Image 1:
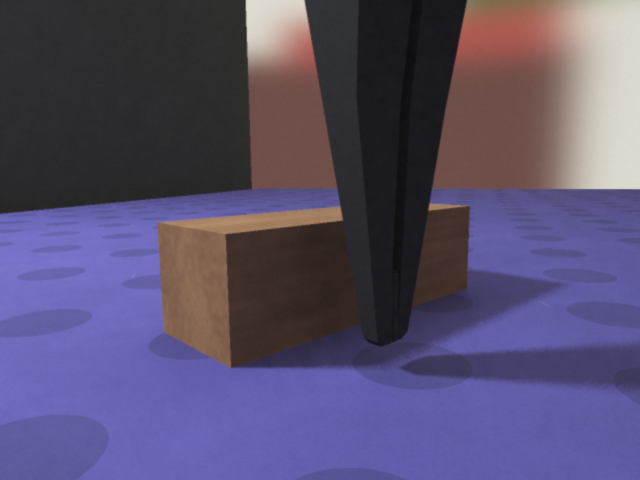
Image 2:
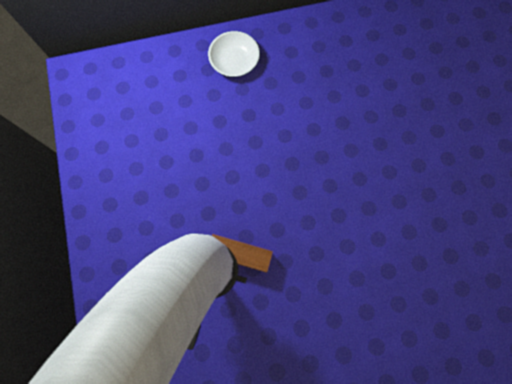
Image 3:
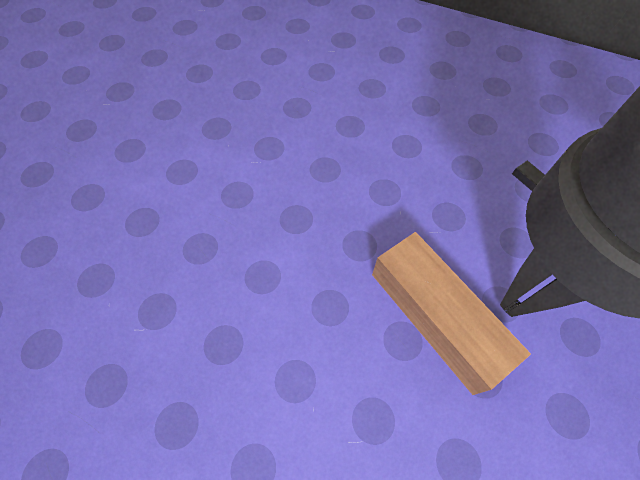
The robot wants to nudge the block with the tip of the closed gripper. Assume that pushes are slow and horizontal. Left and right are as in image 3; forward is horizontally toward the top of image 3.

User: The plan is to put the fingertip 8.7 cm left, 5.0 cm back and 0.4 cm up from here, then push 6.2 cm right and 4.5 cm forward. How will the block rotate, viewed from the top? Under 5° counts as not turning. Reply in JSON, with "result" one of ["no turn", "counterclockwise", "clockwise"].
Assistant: {"result": "counterclockwise"}
